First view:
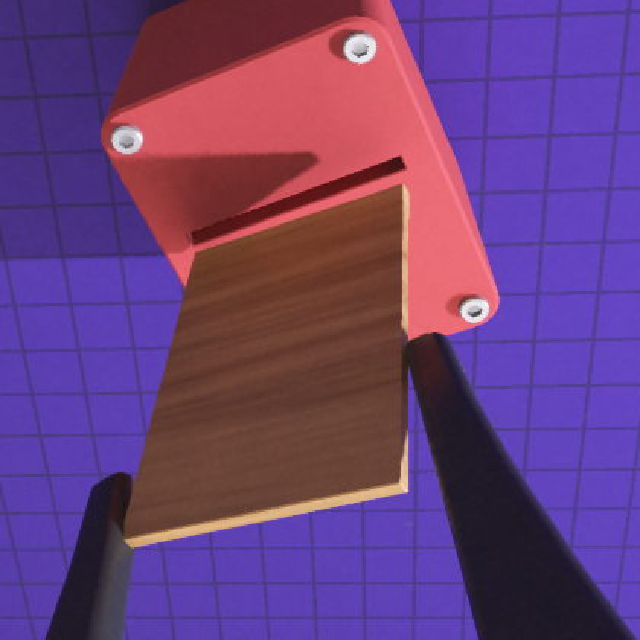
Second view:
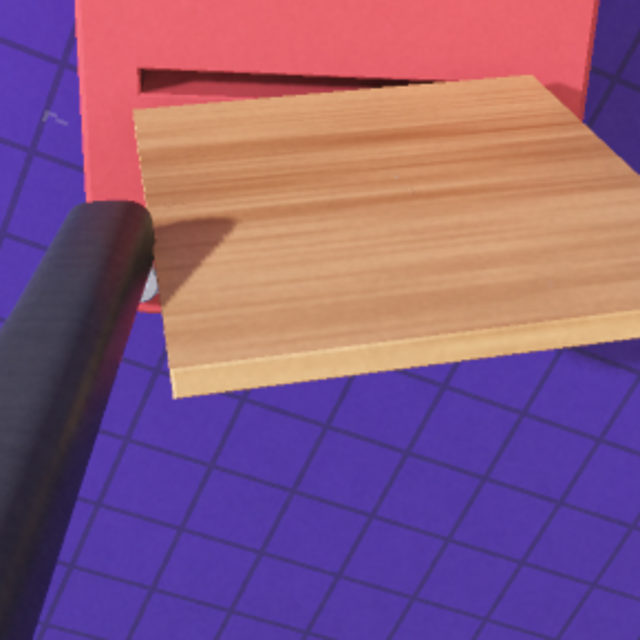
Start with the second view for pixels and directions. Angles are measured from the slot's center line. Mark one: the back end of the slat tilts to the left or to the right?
right
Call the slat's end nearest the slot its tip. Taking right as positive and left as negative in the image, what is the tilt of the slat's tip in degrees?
-9°
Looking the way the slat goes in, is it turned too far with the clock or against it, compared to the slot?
Against it
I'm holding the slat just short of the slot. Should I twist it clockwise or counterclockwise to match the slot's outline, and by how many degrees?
Clockwise, 4 degrees.
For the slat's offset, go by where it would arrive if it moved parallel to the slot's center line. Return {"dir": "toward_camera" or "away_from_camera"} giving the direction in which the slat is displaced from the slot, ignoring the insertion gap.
{"dir": "toward_camera"}
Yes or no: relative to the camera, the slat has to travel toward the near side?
No
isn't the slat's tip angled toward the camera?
no
